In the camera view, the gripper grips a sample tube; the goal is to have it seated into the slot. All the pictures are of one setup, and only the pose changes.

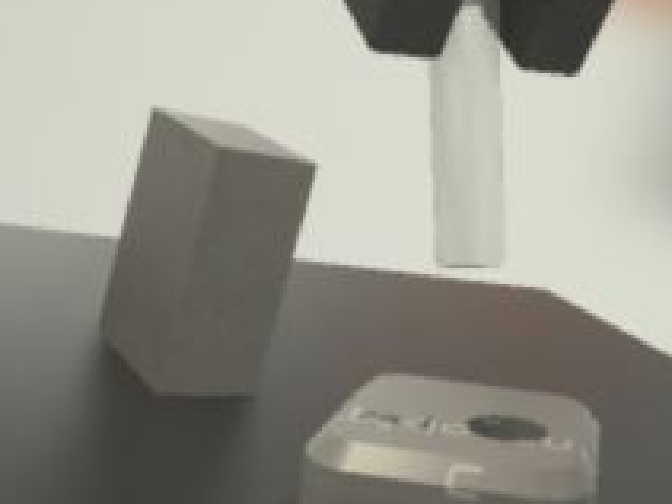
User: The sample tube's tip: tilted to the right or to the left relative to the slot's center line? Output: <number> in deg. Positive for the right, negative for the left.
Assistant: 8

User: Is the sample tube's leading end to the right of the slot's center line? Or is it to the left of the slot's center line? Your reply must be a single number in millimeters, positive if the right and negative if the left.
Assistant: -6

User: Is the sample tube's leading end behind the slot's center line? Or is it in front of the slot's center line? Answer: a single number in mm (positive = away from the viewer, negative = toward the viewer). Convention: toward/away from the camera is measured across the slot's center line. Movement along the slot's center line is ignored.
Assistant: 10

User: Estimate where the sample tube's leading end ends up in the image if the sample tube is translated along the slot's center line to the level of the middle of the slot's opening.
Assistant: [457, 398]

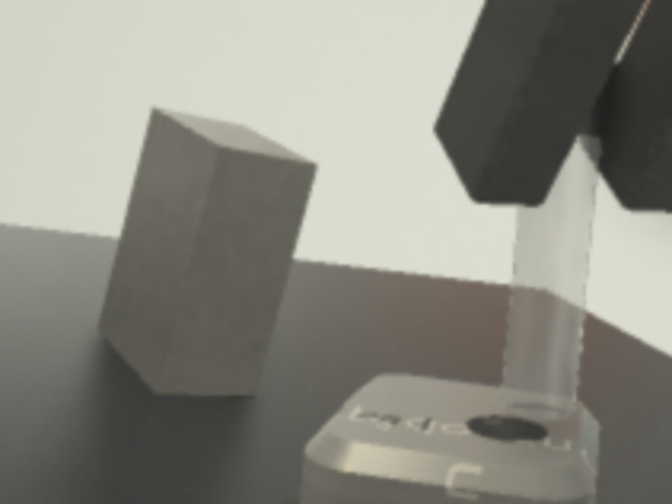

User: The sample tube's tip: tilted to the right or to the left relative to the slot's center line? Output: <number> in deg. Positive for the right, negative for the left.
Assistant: 1

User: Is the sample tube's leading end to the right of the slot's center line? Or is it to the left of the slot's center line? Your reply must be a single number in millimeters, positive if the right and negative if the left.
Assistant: 3

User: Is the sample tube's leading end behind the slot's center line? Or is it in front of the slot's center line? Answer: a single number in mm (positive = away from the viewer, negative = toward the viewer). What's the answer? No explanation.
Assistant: 2

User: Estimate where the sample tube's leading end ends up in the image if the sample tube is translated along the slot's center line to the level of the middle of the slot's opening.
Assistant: [535, 426]

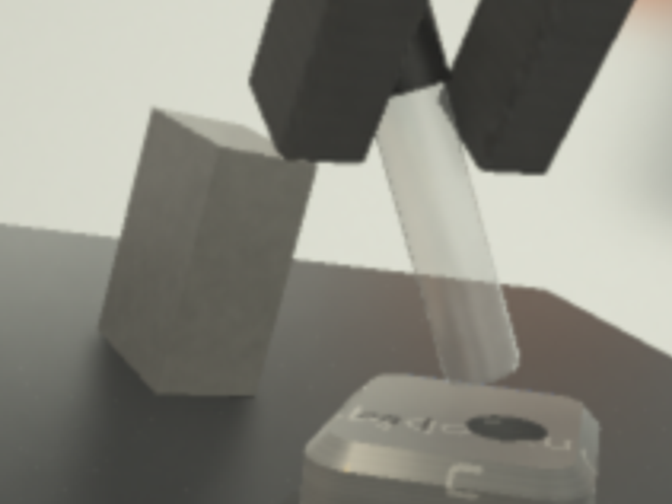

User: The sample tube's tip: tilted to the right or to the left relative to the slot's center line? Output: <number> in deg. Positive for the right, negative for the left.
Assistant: 21

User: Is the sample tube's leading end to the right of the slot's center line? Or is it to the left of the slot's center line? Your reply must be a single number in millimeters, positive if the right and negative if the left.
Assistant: -3

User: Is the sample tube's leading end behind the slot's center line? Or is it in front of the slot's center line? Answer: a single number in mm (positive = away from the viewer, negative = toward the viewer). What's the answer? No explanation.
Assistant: -2

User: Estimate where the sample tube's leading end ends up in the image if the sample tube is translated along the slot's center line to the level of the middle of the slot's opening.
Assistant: [477, 431]

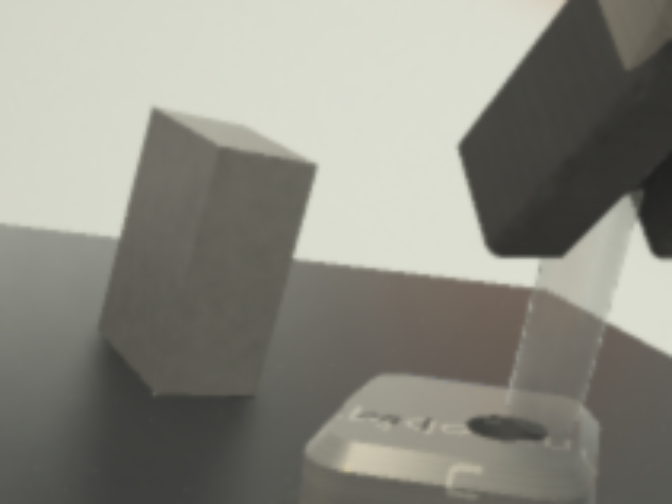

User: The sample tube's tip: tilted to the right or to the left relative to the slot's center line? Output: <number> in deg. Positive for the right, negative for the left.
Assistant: -6

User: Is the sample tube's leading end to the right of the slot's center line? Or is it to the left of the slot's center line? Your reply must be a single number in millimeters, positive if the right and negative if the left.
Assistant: 4

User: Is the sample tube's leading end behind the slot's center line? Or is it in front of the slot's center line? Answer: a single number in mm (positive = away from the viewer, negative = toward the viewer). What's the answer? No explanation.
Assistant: 2

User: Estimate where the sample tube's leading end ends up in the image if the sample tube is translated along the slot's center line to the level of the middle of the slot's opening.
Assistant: [539, 427]

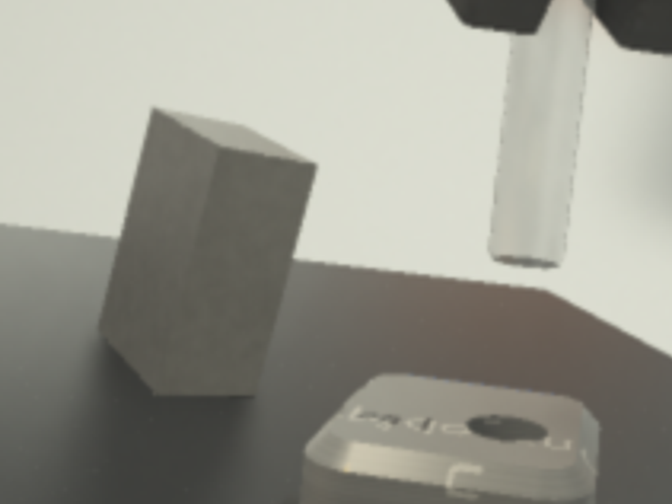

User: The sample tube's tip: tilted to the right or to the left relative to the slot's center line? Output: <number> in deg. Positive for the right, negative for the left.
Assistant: 0

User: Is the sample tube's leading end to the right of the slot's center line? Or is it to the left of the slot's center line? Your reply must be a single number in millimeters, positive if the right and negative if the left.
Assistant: 0

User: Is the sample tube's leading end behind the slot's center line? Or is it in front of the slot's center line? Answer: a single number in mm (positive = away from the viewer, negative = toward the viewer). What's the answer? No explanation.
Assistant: 0

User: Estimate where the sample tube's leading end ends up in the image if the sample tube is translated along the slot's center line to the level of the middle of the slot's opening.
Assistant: [507, 428]

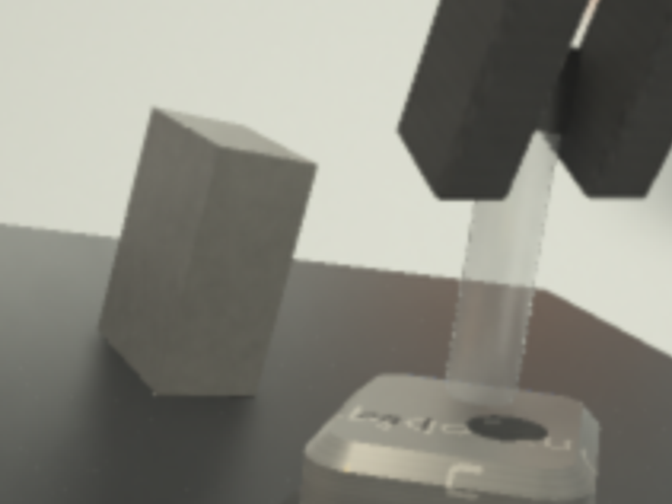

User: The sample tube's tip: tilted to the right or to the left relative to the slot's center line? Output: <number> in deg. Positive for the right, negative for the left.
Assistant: -3

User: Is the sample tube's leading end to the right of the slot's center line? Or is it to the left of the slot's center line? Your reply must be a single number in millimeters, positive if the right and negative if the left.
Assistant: -3

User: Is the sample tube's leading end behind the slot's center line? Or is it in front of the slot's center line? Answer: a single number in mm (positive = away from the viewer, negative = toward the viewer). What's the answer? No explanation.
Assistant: 6

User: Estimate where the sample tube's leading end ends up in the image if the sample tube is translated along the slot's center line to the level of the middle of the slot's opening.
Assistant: [477, 410]
